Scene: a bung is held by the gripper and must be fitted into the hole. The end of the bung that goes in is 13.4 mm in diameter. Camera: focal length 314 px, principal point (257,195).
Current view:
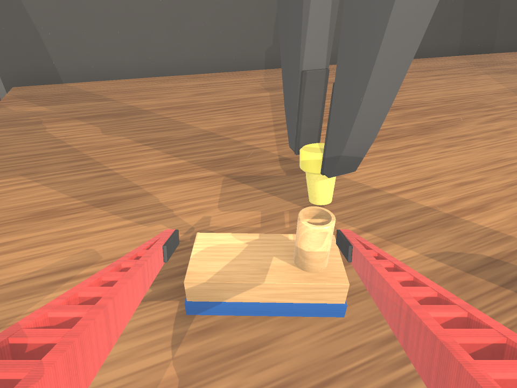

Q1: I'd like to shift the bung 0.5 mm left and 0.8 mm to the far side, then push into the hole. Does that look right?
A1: Not yet. Swing the bung's top 6.7° right and 8.1° to the near side, pivoting on its bottom. Then make that move, and guide it straight in.
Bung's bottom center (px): (320,200)
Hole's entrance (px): (316,216)
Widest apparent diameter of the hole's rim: 30 px
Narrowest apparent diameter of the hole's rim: 17 px
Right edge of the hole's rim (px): (331,218)
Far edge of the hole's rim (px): (318,208)
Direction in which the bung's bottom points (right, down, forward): [0.06, 0.92, 0.40]
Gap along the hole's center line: 10.0 mm
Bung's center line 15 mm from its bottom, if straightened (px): (324,172)
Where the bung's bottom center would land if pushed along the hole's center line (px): (317,217)
